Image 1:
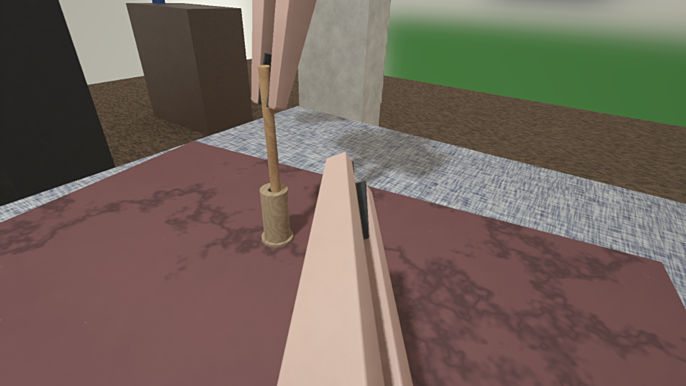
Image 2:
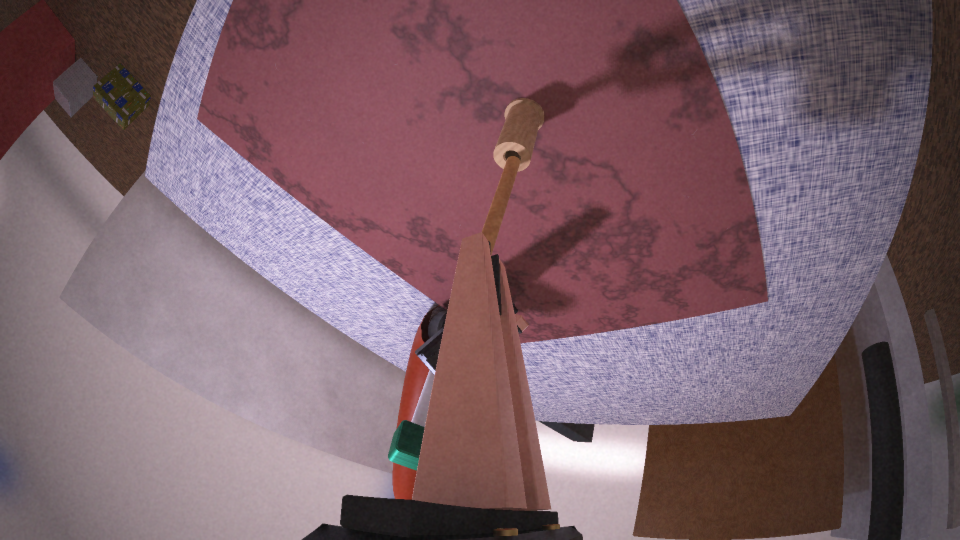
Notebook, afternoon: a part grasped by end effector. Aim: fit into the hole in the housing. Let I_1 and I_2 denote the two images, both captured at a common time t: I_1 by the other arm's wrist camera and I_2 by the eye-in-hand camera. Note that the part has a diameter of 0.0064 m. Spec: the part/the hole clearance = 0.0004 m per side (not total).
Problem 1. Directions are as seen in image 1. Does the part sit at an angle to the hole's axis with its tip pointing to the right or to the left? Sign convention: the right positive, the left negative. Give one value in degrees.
1

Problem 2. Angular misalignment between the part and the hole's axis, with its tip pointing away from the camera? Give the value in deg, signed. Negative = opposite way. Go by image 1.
1

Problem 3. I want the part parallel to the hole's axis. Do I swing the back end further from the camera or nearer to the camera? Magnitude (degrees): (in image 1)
1° further

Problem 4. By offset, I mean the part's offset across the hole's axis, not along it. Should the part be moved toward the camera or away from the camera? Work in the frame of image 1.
away from the camera

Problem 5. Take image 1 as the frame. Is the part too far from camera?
No

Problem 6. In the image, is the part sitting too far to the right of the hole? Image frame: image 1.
Yes

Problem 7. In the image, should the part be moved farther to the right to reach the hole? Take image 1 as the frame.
No
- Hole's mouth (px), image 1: (273, 189)
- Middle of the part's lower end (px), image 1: (276, 190)
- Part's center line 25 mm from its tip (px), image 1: (272, 154)
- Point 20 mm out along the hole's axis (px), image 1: (271, 160)
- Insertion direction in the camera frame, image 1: [-0.04, 0.86, 0.51]
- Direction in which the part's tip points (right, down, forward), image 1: [-0.02, 0.85, 0.52]
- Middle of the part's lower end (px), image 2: (513, 161)
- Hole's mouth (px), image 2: (511, 157)
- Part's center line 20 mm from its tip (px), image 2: (504, 189)
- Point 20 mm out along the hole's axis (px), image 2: (503, 185)
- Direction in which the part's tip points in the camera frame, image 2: [0.26, -0.81, 0.53]
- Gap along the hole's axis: 0.2 mm
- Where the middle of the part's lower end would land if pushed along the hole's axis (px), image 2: (513, 161)
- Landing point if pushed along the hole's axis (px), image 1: (276, 190)
